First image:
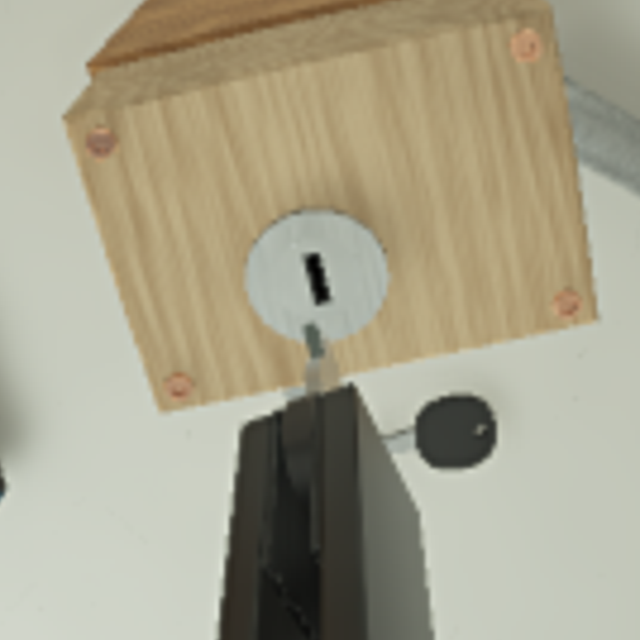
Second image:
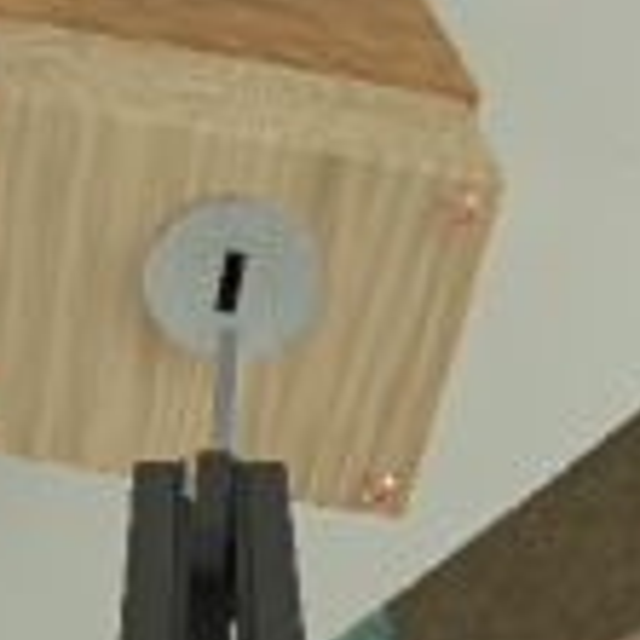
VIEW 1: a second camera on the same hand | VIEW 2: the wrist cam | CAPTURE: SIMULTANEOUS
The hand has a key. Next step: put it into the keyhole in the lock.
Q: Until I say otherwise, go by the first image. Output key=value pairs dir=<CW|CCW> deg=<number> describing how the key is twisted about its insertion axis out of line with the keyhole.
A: dir=CCW deg=11

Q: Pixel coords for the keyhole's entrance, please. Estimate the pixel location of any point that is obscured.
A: (317, 279)

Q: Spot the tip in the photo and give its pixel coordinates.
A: (320, 339)

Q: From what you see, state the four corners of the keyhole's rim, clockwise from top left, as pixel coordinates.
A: (301, 255), (319, 251), (332, 302), (314, 305)

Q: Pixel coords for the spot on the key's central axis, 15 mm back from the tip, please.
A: (323, 384)

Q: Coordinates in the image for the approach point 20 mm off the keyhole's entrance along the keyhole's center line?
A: (318, 332)

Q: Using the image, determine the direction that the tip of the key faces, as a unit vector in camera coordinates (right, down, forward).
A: [-0.03, -0.38, 0.92]

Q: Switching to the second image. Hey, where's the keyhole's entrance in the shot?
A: (230, 282)

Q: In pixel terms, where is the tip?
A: (231, 347)

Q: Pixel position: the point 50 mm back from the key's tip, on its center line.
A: (207, 627)

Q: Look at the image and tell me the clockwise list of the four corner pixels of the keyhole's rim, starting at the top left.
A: (226, 249), (247, 253), (235, 314), (213, 311)

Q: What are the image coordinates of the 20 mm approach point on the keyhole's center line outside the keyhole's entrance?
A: (229, 353)

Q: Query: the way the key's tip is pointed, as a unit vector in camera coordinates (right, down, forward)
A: [0.07, -0.51, 0.86]

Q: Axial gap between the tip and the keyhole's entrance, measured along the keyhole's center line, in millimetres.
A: 20.3 mm

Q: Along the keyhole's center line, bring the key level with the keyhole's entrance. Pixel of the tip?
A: (231, 276)

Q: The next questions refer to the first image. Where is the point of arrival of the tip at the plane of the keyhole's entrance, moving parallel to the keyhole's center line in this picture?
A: (318, 284)

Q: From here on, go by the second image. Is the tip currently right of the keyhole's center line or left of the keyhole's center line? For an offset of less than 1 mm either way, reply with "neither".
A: neither
